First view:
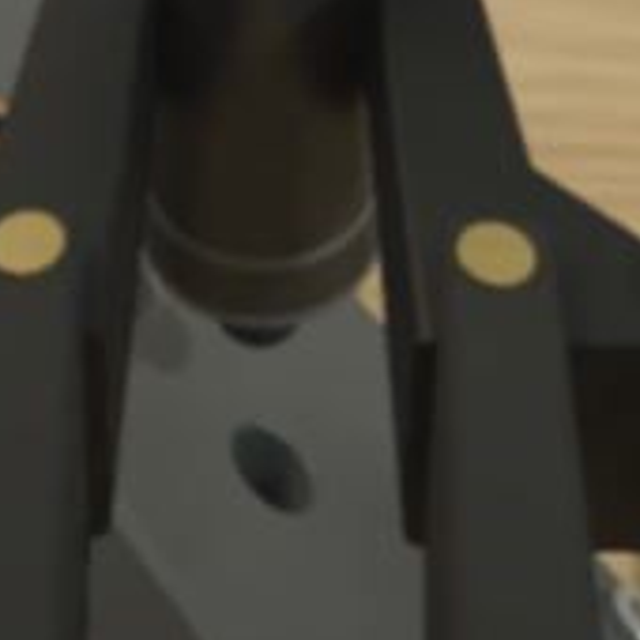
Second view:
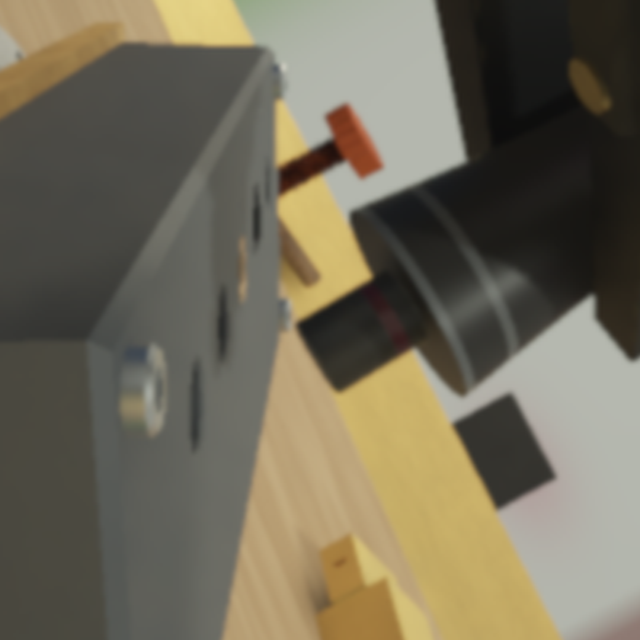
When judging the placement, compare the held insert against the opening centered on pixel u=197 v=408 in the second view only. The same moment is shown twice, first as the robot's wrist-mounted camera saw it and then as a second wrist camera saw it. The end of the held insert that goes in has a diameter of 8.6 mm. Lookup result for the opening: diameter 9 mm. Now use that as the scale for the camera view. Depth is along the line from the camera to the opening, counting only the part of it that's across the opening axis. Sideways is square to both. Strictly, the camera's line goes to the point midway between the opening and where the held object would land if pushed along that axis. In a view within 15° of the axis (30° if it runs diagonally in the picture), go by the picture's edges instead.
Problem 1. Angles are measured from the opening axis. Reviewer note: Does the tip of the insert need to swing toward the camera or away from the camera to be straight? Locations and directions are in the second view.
The tip needs to swing 7° away from the camera.

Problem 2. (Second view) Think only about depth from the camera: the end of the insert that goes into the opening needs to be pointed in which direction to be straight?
Away from the camera

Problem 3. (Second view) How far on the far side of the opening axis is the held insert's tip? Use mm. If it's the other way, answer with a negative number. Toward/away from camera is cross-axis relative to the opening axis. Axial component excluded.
+7.7

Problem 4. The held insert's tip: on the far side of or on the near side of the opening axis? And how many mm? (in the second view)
7.7 mm to the far side

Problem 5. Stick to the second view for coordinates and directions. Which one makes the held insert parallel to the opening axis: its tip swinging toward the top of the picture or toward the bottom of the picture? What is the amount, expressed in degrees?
31° up

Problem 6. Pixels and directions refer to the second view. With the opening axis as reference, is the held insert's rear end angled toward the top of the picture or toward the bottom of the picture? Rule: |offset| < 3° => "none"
up

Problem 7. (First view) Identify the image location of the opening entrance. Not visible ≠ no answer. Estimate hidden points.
(274,466)

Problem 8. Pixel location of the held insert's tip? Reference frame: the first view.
(259,311)

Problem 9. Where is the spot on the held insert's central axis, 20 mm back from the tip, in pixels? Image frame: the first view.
(261,144)

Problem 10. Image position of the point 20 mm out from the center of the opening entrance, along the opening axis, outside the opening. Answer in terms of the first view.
(384,302)

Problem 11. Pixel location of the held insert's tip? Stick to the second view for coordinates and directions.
(315,359)

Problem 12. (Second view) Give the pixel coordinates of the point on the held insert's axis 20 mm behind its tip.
(482,259)

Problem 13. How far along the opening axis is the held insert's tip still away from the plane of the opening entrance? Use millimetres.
10.4 mm

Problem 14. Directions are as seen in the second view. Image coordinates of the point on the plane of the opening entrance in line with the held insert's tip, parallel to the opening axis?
(208,361)

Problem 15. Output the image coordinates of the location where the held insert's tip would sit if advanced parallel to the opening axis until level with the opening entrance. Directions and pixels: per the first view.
(204,394)
